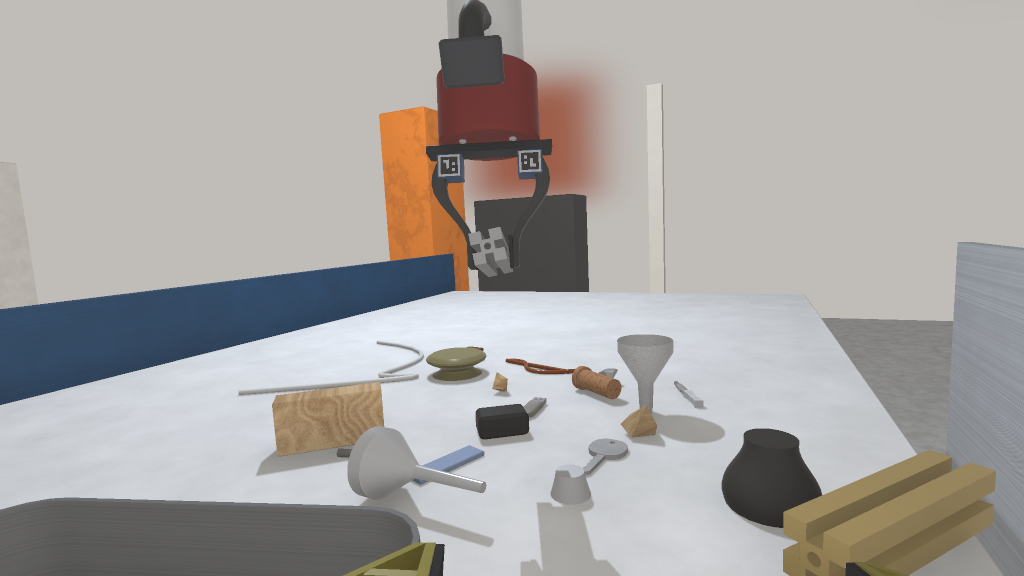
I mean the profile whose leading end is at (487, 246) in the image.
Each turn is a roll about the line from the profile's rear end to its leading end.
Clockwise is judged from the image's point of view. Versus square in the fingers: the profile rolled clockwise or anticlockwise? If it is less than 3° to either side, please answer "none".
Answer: Anticlockwise
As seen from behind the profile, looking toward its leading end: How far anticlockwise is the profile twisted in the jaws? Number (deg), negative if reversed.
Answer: -10
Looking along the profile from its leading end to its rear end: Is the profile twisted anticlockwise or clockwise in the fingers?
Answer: Anticlockwise
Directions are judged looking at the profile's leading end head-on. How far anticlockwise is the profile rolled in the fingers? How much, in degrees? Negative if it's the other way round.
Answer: 10
